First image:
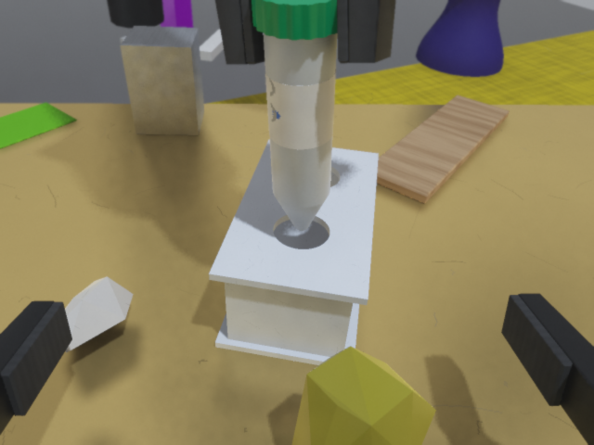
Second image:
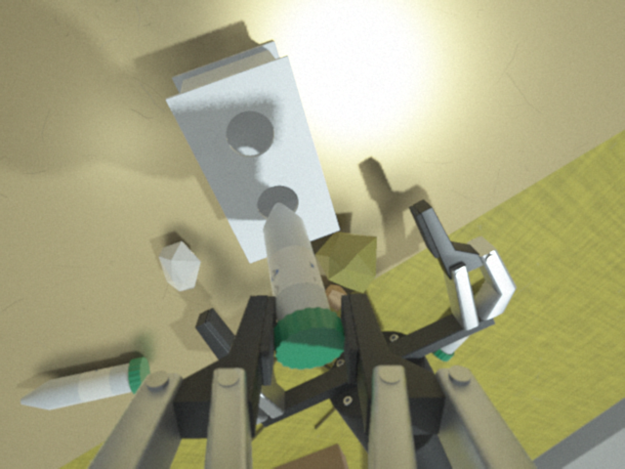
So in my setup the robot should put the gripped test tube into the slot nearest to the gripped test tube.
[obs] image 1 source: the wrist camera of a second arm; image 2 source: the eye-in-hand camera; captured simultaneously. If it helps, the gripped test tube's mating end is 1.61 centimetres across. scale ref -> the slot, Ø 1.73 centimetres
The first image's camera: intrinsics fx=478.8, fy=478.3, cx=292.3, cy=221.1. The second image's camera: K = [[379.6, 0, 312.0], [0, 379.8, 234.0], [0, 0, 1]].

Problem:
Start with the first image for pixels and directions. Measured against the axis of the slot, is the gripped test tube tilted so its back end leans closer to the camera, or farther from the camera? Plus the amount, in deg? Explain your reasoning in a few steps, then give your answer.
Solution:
If it were straight, the gripped test tube would be seen about 51° from end-on
It's seen about 46° from end-on
Its back end leans 51 - 46 = 5° closer to the camera, so its tip points farther from the camera
=> Closer, 5°
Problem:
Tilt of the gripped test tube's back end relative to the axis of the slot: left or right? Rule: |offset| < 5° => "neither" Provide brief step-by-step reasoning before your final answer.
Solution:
Tip at (301, 226)
50 mm back along its center line: (300, 68)
If it were straight, that would be at (313, 61)
The difference has a component of 12.5 px left
At about 4.31 px/mm, that's 12.5 / 4.31 = 2.9 mm
Its back end leans asin(2.9 / 50) = 3° that way, so its tip points right
=> neither
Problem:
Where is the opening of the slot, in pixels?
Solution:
(301, 230)
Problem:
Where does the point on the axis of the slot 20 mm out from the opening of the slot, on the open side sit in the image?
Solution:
(305, 174)
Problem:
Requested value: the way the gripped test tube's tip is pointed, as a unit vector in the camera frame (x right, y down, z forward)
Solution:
[0.02, 0.73, 0.68]
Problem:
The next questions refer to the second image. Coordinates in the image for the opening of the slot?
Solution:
(278, 204)
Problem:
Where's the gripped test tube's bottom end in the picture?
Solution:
(278, 206)
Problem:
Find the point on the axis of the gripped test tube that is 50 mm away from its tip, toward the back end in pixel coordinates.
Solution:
(300, 301)
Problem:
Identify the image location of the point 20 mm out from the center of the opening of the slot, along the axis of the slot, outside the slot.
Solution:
(286, 231)
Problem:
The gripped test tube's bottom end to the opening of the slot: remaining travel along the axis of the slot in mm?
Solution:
1.8 mm
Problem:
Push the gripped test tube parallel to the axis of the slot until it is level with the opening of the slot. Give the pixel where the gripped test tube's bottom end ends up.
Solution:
(278, 204)
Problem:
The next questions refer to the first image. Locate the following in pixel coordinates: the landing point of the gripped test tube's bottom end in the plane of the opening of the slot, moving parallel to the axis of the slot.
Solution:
(301, 230)
